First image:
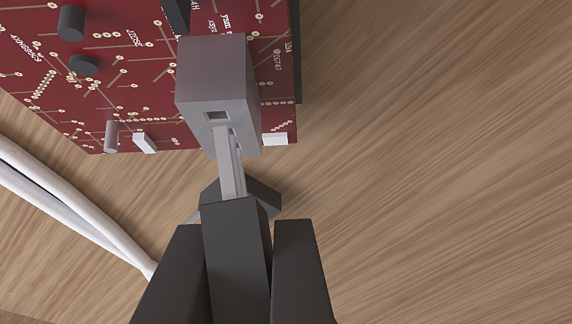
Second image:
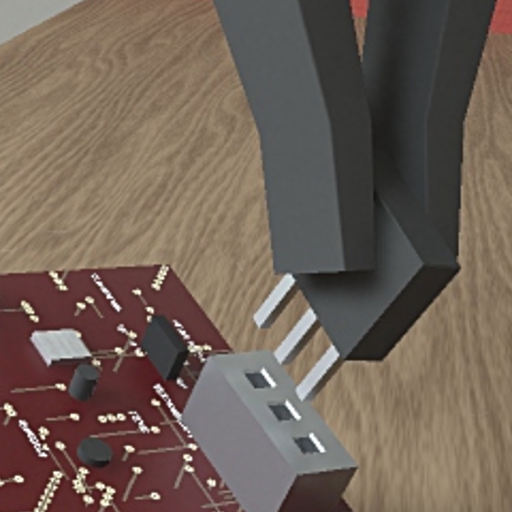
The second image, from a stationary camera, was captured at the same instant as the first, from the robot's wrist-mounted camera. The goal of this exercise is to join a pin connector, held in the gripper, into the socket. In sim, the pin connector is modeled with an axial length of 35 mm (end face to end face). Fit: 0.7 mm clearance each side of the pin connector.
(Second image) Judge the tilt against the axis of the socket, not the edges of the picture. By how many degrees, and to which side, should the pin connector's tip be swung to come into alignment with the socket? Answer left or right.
10 degrees, right

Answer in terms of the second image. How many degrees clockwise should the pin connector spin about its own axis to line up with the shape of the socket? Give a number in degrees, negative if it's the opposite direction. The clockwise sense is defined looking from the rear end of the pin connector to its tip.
0

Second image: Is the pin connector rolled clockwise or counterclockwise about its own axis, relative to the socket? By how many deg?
0°

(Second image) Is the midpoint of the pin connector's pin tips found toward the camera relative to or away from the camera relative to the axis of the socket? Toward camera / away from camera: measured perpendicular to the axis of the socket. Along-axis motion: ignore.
Away

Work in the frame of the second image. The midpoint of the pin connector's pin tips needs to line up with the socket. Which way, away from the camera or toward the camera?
Toward
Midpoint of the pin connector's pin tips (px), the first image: [228, 140]
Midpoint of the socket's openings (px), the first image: [224, 133]
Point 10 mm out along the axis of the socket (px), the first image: [224, 178]
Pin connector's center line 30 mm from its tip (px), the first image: [251, 300]
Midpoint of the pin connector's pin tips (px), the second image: [282, 358]
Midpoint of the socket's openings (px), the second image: [283, 410]
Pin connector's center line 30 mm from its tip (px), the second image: [385, 229]
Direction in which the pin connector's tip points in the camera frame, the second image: [-0.47, 0.55, 0.69]
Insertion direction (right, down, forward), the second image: [-0.32, 0.64, 0.70]
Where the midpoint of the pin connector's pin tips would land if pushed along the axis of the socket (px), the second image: [271, 380]
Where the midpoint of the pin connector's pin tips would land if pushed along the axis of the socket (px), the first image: [228, 118]

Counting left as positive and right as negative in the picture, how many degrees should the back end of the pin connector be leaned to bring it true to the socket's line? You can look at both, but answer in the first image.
8°

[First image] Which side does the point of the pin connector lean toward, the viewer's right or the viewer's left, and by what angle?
The viewer's left, 8°
